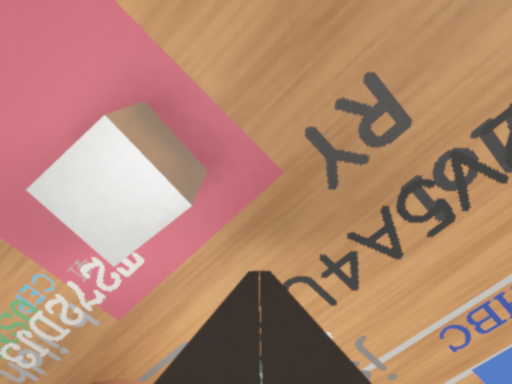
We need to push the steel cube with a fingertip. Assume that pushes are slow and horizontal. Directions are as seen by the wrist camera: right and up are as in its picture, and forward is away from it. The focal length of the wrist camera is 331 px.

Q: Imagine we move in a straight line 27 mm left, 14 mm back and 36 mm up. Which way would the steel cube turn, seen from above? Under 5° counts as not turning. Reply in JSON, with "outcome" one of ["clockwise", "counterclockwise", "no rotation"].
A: {"outcome": "counterclockwise"}

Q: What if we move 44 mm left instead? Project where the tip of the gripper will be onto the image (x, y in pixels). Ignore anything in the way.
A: (135, 283)

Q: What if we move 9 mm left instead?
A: (235, 283)

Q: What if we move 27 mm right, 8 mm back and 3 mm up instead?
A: (339, 280)
